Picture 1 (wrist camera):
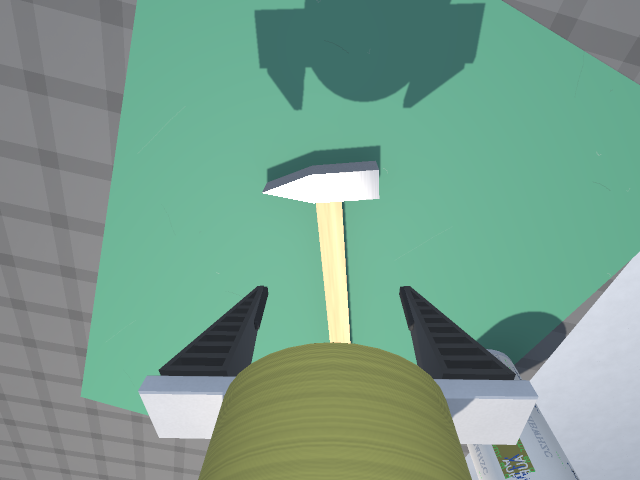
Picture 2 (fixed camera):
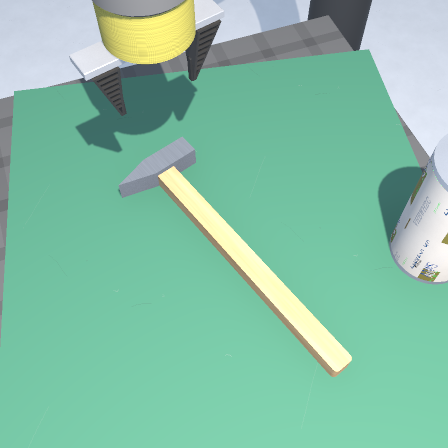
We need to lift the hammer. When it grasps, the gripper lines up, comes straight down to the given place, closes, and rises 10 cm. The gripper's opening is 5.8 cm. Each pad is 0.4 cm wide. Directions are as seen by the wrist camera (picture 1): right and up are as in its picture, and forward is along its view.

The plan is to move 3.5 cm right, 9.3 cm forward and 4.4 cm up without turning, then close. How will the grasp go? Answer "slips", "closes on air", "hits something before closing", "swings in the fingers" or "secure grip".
hits something before closing

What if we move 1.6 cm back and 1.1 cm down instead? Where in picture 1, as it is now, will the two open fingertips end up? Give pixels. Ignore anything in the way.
(262, 322) and (408, 323)

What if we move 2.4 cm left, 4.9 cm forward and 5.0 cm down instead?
(241, 361) and (339, 362)
